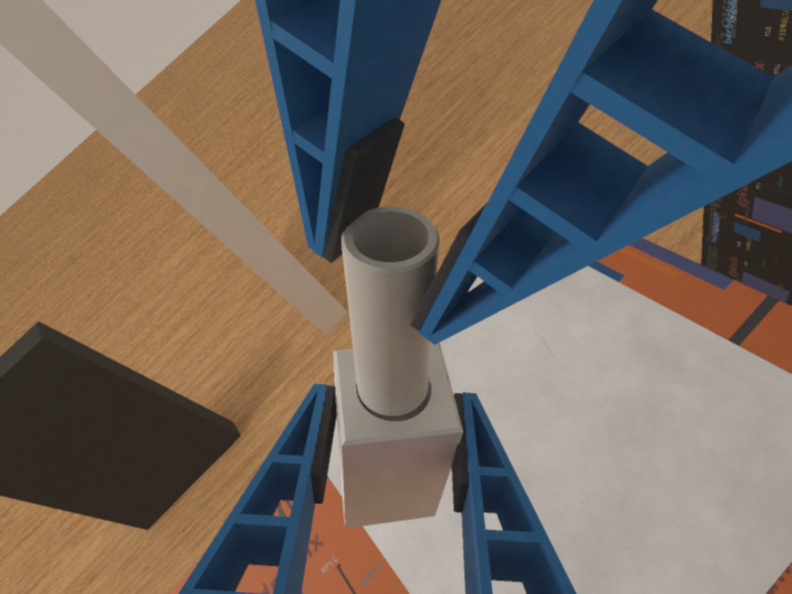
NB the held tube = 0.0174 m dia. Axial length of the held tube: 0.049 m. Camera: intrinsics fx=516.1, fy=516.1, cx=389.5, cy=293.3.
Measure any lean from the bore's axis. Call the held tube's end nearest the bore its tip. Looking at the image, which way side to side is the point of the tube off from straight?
Right
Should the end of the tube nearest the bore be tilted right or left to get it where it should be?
left
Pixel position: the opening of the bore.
(394, 387)
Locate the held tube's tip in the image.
(392, 384)
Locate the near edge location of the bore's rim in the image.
(390, 421)
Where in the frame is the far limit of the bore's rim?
(397, 356)
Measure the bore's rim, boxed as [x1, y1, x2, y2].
[356, 355, 431, 421]
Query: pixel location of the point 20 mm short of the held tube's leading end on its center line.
(392, 334)
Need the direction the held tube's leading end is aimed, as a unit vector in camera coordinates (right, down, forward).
[0.01, 0.67, 0.74]
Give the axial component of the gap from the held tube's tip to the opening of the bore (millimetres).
0.9
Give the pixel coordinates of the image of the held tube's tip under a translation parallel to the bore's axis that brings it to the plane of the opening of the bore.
(392, 386)
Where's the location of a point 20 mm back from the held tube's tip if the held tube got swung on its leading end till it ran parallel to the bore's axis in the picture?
(397, 334)
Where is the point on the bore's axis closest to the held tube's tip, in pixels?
(394, 385)
